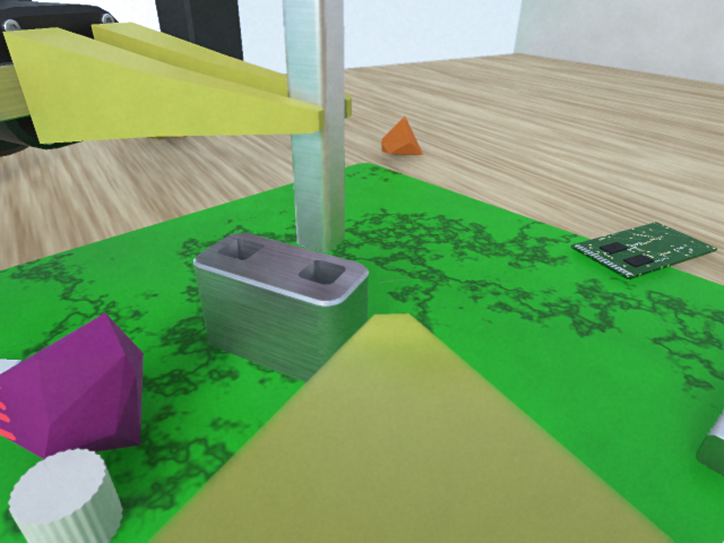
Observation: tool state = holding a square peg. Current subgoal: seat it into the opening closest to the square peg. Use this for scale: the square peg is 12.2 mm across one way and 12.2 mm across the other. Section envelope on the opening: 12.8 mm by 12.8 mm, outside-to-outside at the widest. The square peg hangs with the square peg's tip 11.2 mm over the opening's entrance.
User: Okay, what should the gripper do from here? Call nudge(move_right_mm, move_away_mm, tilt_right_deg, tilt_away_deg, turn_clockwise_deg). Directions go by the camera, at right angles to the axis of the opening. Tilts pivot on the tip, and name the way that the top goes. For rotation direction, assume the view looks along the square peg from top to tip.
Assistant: nudge(0.0, 0.0, 0, 0, 0)
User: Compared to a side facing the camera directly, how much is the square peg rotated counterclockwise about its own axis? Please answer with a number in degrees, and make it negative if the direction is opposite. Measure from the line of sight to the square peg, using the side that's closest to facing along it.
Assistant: -32
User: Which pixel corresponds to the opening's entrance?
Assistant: (322, 271)
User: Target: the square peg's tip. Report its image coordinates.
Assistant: (321, 241)
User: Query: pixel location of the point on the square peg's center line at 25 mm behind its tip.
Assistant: (318, 164)
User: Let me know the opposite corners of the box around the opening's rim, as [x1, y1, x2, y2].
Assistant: [295, 258, 349, 286]
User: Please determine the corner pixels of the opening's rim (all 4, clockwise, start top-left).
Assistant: (295, 276), (315, 258), (349, 267), (329, 286)
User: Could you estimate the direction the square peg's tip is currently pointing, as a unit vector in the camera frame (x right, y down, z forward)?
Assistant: [-0.01, 0.85, 0.52]
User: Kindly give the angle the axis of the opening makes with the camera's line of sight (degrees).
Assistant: 59
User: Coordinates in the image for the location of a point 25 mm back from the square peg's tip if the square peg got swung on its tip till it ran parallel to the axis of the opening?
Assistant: (318, 164)
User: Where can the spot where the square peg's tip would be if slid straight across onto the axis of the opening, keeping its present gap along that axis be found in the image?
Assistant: (321, 241)
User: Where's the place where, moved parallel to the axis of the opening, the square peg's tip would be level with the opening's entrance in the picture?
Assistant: (322, 271)
